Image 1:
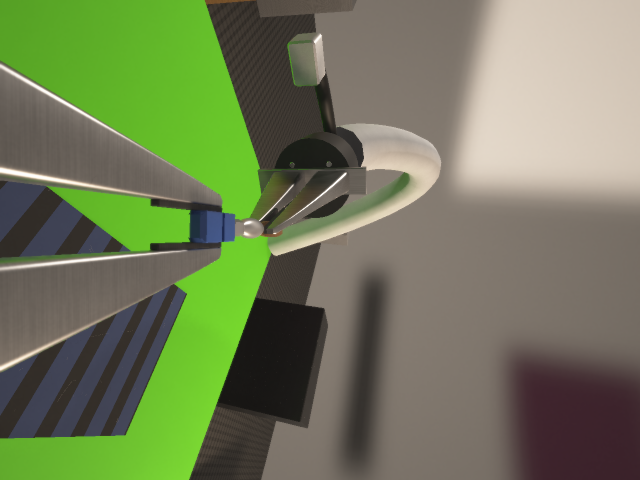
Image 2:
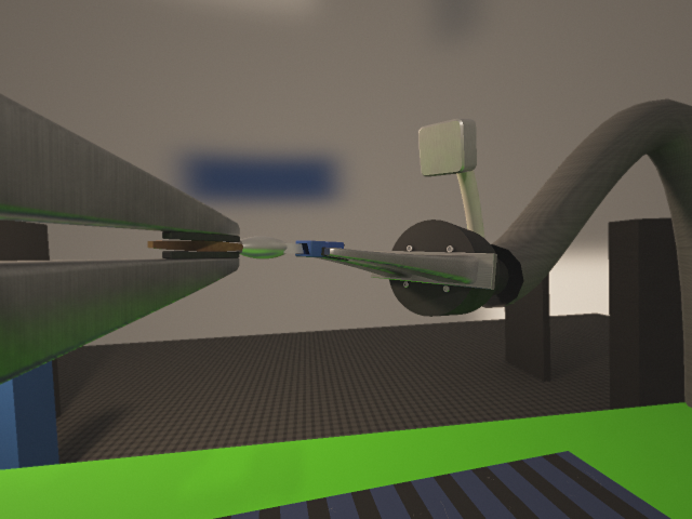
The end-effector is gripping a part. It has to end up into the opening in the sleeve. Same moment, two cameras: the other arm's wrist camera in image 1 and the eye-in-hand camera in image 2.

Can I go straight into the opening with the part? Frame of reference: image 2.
Yes. It's lined up and straight, so slide it straight in.
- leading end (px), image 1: [231, 227]
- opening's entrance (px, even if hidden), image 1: [227, 227]
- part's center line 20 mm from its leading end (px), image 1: [250, 228]
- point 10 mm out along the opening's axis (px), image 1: [238, 227]
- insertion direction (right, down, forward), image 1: [-0.26, 0.04, -0.96]
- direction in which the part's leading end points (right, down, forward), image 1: [-0.26, 0.04, -0.96]
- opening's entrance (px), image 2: [302, 248]
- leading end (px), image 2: [298, 248]
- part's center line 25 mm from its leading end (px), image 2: [252, 247]
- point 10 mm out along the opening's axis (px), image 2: [286, 248]
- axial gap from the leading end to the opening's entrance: 3 mm
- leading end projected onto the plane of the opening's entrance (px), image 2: [302, 248]
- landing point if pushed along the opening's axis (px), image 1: [227, 227]
